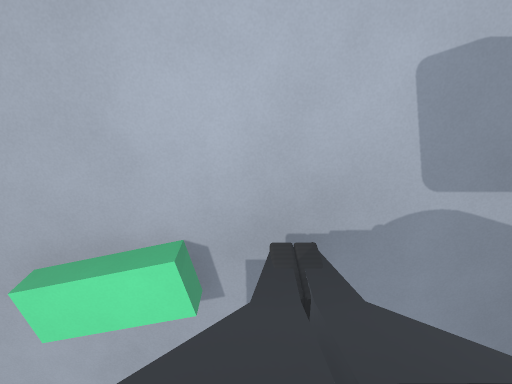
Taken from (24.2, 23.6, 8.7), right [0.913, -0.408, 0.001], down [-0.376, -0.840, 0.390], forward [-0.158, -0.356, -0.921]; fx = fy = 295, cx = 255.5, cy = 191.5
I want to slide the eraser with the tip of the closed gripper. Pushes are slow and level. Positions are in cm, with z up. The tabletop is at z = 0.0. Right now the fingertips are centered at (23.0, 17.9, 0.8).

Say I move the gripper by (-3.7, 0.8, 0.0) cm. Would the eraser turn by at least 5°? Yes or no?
No
